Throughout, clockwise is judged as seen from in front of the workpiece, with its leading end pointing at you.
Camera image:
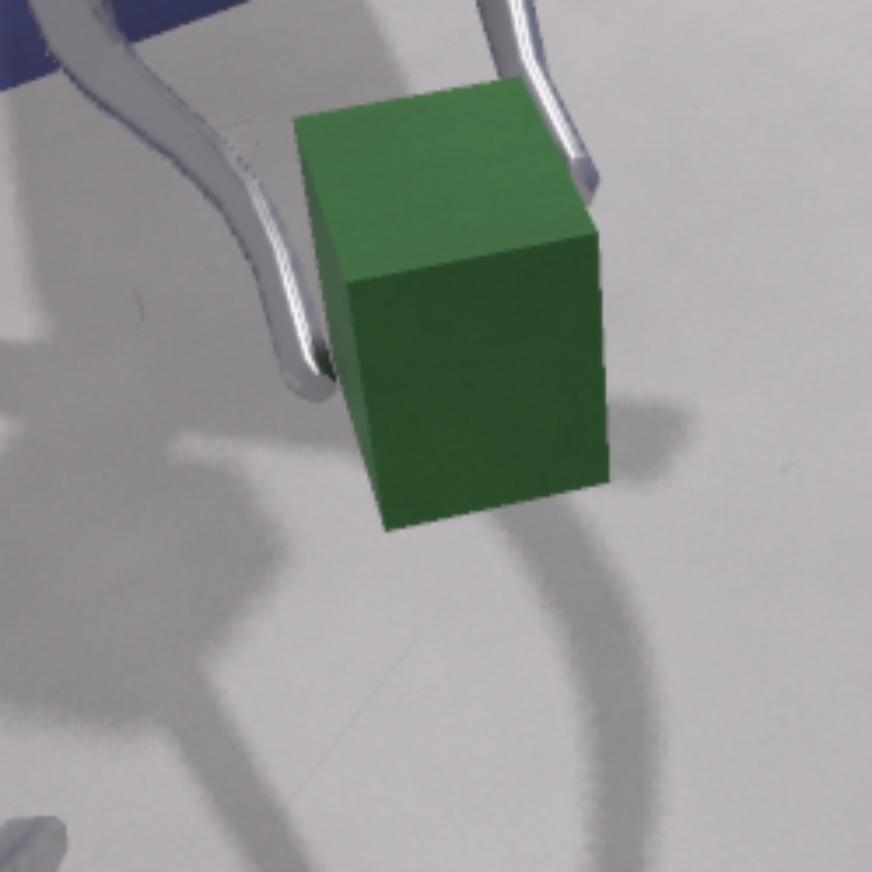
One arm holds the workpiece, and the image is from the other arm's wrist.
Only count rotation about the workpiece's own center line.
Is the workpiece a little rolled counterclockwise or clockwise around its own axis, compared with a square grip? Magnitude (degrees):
Clockwise, 32°
